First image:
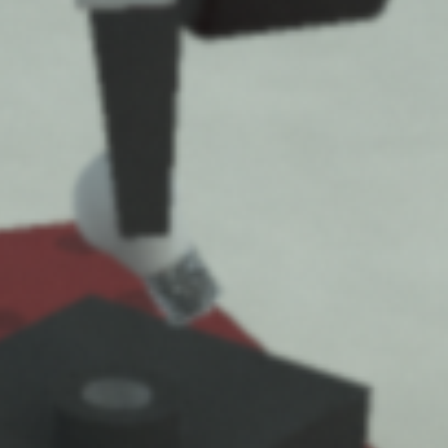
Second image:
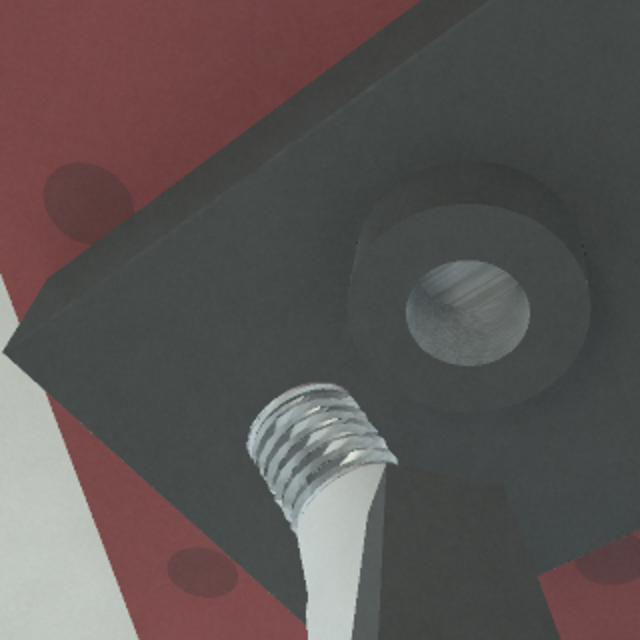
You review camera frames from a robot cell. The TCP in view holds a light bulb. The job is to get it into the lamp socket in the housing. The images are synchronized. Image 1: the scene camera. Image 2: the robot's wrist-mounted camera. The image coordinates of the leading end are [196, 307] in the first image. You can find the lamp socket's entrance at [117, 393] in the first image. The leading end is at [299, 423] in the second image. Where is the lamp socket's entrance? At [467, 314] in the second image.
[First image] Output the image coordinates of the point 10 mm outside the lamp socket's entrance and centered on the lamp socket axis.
[119, 345]

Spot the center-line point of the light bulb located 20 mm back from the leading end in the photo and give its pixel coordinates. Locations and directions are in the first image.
[140, 222]

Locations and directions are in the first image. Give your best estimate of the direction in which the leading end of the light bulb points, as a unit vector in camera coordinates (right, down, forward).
[0.54, 0.75, 0.38]

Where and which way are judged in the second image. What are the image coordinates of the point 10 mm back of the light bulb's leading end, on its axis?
[345, 494]

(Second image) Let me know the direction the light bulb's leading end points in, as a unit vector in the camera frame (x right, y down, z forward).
[-0.48, -0.68, 0.55]

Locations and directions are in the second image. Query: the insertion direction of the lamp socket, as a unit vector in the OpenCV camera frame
[0.07, -0.62, 0.78]

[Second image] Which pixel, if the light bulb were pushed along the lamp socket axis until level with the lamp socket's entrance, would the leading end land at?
[317, 342]

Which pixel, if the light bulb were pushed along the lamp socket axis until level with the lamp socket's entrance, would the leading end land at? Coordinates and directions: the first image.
[192, 377]

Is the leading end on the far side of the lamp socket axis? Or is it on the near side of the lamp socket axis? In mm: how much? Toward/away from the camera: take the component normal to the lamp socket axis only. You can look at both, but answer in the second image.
6 mm to the far side

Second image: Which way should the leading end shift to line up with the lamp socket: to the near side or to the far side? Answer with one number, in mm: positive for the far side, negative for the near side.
-6

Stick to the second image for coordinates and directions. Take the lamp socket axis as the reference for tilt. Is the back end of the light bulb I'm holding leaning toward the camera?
No.

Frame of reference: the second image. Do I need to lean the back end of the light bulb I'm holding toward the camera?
Yes.

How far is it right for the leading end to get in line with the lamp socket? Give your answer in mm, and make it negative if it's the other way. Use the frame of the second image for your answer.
16

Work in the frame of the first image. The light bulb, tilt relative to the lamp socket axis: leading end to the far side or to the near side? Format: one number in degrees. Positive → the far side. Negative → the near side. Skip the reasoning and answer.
-1

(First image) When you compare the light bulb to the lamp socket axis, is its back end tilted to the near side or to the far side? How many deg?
1° to the far side

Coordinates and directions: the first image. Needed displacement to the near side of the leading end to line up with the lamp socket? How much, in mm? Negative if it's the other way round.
9
